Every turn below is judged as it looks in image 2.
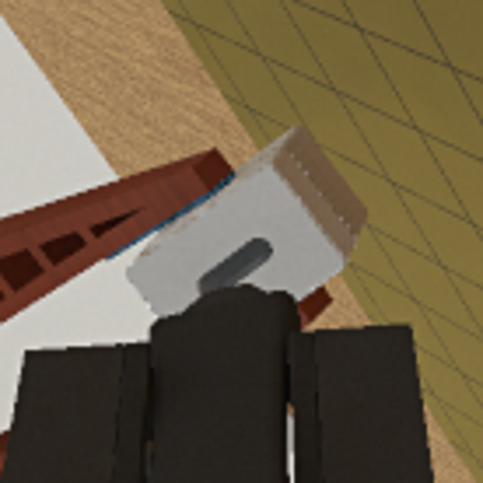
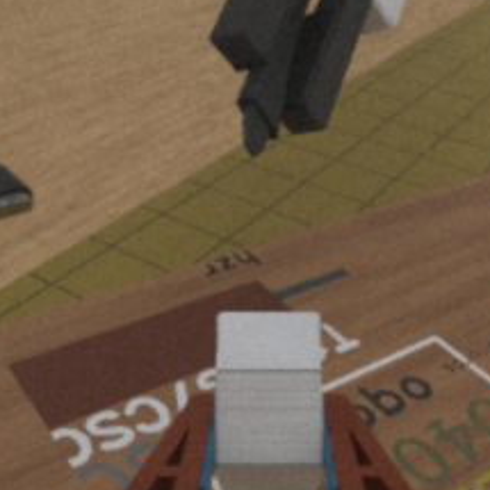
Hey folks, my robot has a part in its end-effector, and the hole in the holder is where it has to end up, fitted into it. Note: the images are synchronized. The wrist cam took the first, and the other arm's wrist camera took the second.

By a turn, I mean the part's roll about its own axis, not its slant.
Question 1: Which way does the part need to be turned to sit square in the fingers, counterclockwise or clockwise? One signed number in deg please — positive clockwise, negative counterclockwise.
-10

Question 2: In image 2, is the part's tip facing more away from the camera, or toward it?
toward

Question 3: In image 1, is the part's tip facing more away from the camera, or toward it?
away
